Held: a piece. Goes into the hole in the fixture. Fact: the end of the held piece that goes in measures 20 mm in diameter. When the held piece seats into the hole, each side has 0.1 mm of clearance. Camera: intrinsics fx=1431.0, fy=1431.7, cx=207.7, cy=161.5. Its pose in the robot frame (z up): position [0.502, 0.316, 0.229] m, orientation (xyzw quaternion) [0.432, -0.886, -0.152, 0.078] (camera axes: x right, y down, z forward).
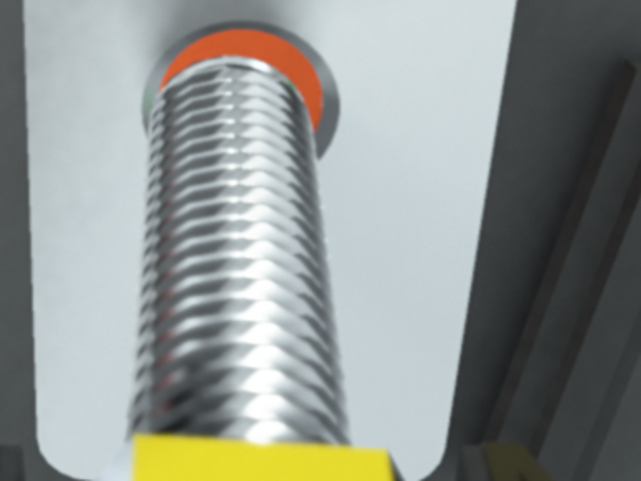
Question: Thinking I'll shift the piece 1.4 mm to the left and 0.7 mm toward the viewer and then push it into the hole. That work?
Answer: Not yet. That move goes the wrong way. Move the piece 1.4 mm to the right and 0.7 mm toward the viewer. Then slide it straight in.

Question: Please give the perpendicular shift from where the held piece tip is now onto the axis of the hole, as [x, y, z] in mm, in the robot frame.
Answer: [-0.3, -1.5, 0.1]

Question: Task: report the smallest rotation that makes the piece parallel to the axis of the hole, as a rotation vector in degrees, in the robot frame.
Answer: [0, 0, 0]

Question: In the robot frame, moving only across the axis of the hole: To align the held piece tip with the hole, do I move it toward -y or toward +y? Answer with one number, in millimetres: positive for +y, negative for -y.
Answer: -1.5

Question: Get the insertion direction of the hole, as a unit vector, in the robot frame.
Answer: [0.15, -0.12, -0.98]
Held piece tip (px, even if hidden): (229, 124)
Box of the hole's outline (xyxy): [158, 36, 323, 181]
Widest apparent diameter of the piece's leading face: 149 px
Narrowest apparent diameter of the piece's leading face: 130 px
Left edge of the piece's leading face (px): (155, 127)
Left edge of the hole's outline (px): (157, 113)
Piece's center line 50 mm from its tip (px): (236, 392)
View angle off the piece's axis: 29°
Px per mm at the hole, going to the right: 8.2
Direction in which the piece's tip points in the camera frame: [0.00, -0.51, 0.86]
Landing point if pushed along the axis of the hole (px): (229, 116)
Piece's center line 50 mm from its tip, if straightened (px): (236, 392)
